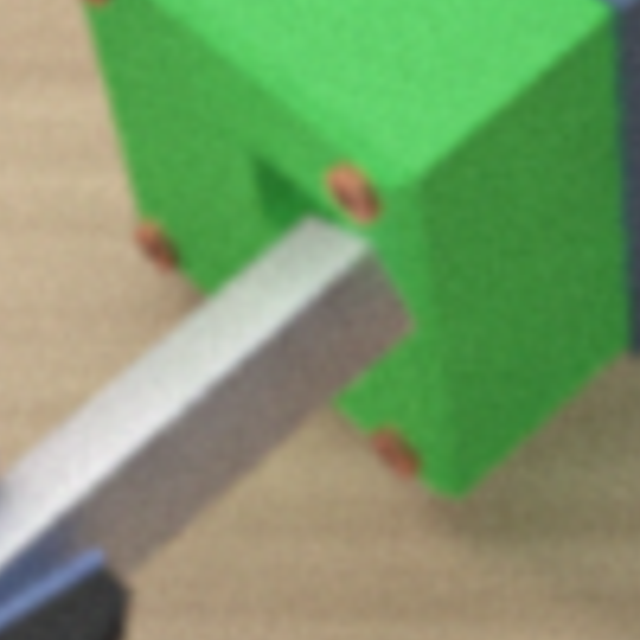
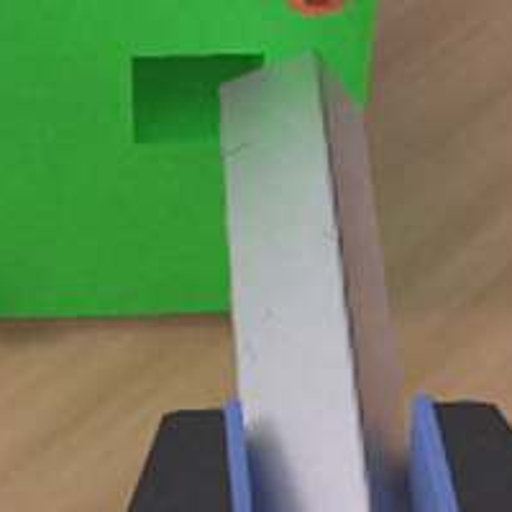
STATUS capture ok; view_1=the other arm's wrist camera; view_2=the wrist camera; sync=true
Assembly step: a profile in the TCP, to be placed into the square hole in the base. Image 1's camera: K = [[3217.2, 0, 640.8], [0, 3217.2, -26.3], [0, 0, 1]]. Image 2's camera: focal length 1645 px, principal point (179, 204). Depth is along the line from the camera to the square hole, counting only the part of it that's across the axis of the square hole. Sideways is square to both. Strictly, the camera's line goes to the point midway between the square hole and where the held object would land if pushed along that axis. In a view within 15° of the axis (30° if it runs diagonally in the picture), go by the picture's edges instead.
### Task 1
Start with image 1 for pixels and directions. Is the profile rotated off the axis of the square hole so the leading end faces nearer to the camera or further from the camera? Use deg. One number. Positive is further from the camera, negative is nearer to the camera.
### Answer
0
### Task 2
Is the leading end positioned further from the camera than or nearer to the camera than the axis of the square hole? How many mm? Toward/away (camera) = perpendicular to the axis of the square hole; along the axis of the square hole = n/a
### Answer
3.8 mm nearer
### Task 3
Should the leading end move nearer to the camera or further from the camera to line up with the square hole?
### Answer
further
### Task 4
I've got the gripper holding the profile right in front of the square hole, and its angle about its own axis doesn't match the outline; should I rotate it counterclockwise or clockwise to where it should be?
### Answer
Rotate it 29° clockwise.
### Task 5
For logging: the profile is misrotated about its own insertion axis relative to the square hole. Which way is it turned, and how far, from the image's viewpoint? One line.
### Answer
counterclockwise 29 degrees
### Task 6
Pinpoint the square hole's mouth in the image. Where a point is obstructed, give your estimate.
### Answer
(298, 216)
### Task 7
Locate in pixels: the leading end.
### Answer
(362, 272)
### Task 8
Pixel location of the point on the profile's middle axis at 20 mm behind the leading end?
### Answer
(189, 421)
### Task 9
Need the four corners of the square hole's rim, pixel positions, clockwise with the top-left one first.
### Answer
(246, 141), (337, 217), (350, 290), (261, 216)
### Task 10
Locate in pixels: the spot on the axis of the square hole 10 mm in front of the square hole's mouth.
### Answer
(213, 287)
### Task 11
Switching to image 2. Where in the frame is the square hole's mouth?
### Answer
(197, 100)
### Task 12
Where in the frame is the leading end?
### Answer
(289, 100)
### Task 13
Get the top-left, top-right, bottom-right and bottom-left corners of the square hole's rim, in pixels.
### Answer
(130, 56), (264, 52), (260, 141), (133, 145)
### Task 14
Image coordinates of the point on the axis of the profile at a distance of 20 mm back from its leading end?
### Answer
(308, 281)
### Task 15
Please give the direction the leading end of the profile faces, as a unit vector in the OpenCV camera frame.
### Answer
[-0.03, -0.78, 0.63]
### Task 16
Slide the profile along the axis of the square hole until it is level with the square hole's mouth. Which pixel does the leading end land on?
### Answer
(289, 99)
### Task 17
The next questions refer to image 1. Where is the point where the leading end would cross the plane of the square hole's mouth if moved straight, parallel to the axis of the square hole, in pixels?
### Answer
(363, 271)
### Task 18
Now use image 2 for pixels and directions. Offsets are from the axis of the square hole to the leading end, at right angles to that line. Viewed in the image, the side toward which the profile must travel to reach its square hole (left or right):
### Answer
Left
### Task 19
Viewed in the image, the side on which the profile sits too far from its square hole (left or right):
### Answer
Right
